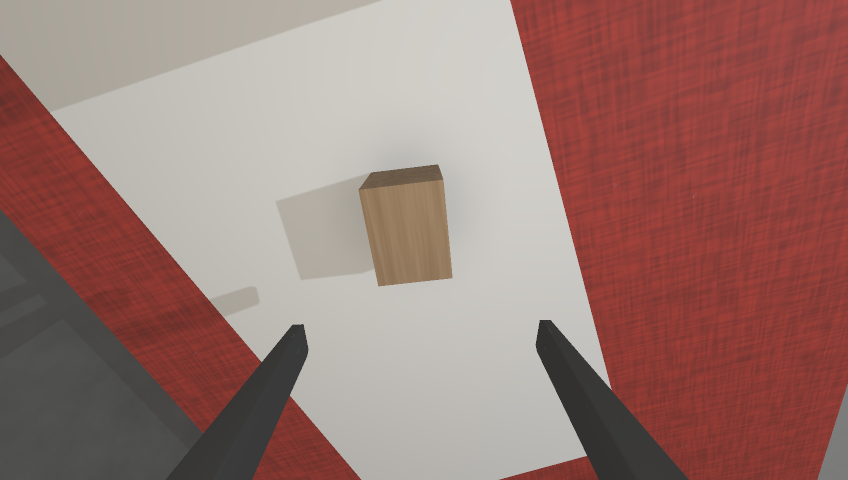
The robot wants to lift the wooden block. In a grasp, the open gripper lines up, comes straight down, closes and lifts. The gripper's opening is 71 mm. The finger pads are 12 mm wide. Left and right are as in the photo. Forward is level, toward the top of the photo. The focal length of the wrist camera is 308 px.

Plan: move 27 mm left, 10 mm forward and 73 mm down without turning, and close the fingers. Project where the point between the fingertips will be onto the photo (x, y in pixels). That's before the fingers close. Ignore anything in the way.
(368, 223)

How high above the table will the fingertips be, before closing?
28 mm

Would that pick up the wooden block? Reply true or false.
false

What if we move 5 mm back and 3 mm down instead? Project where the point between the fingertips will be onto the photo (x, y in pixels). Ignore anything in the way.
(422, 341)

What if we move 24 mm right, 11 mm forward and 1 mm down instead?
(502, 301)

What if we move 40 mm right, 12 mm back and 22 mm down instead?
(523, 320)

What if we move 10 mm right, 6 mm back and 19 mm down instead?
(448, 313)
